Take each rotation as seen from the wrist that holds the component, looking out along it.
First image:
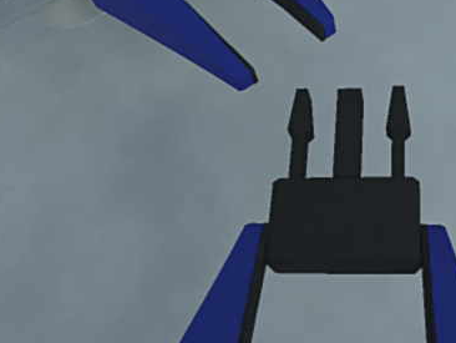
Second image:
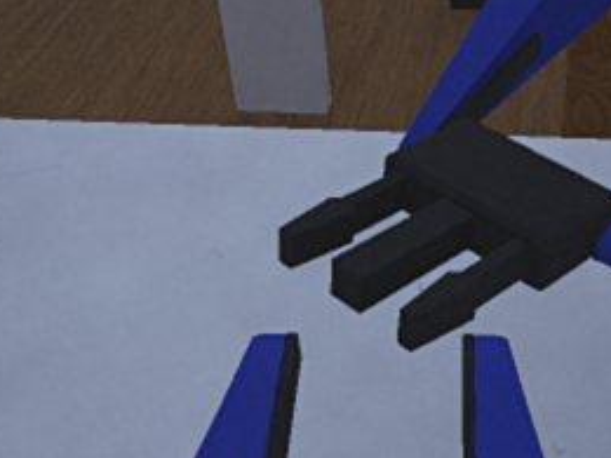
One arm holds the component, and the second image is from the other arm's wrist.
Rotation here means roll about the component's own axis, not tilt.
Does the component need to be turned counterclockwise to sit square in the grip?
no
